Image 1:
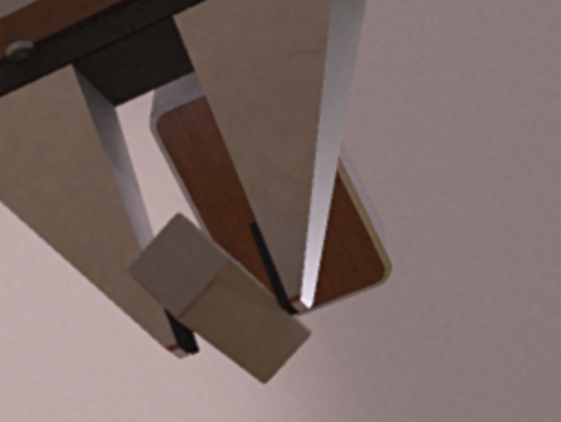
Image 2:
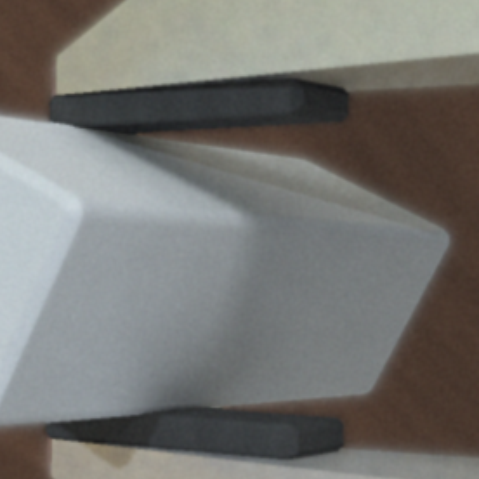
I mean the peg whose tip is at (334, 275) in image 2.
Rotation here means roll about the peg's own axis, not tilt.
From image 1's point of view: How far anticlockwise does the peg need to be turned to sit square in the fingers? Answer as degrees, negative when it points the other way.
-26.9
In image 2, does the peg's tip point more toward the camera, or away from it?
Away
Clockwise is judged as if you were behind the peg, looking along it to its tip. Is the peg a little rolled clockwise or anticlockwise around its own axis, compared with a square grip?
Clockwise
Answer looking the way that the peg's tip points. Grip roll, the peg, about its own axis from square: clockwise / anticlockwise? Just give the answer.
Clockwise
